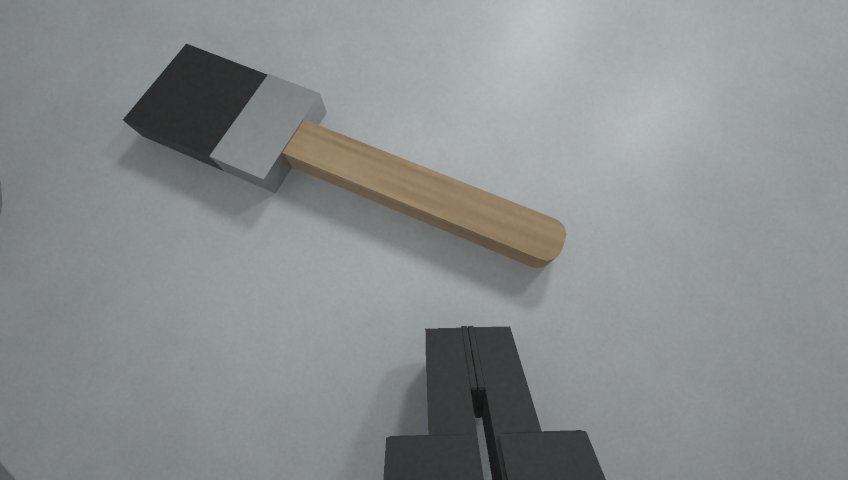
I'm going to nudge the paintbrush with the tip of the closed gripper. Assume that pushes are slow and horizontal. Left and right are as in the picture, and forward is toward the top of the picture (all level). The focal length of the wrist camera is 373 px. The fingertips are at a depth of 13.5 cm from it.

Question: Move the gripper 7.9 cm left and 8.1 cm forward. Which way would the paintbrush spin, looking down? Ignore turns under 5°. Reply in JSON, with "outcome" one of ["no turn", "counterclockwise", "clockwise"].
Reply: {"outcome": "no turn"}
